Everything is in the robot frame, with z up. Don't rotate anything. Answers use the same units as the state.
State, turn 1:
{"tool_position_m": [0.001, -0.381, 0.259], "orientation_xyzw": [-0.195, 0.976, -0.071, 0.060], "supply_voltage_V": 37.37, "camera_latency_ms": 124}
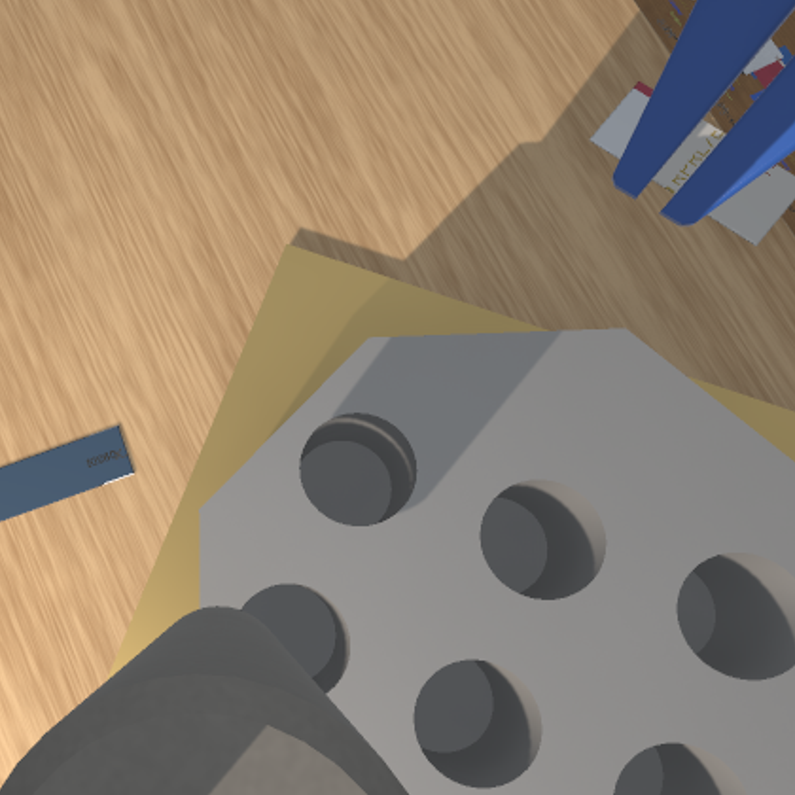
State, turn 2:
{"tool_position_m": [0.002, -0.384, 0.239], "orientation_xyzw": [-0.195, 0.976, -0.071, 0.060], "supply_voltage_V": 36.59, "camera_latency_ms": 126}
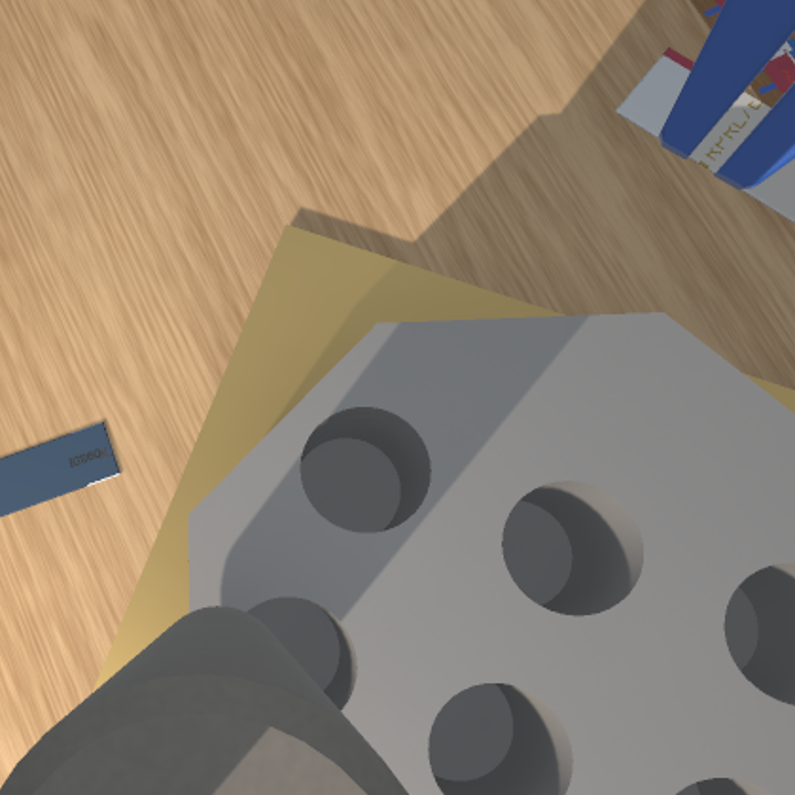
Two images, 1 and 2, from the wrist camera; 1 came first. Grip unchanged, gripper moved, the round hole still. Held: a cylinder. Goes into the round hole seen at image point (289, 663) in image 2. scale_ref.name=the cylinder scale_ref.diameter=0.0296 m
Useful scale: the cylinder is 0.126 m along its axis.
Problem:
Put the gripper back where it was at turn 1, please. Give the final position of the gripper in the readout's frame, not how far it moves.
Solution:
[0.001, -0.381, 0.259]

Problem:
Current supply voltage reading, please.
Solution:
36.59 V
